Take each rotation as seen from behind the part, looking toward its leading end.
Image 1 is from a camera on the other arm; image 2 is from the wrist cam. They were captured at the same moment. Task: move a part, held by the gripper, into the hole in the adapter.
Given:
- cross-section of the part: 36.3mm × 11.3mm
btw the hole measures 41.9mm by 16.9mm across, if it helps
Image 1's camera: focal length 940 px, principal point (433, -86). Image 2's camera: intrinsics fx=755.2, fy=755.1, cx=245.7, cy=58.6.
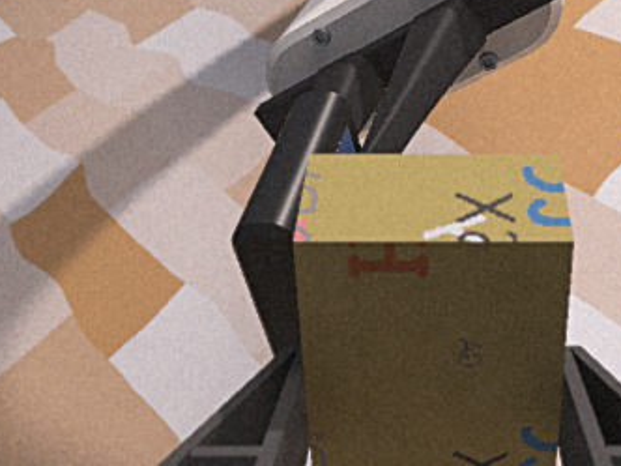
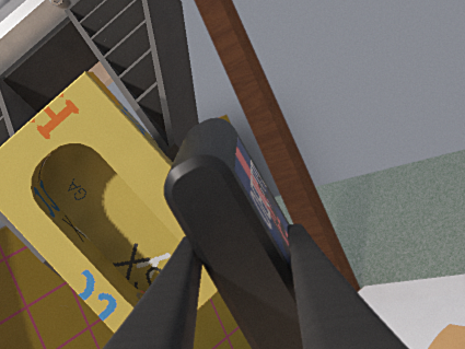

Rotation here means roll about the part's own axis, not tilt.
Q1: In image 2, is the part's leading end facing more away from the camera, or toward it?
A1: away
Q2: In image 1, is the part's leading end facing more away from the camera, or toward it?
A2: toward
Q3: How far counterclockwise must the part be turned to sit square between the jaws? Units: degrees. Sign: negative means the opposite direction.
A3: -23
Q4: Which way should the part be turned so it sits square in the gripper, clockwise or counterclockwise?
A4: clockwise
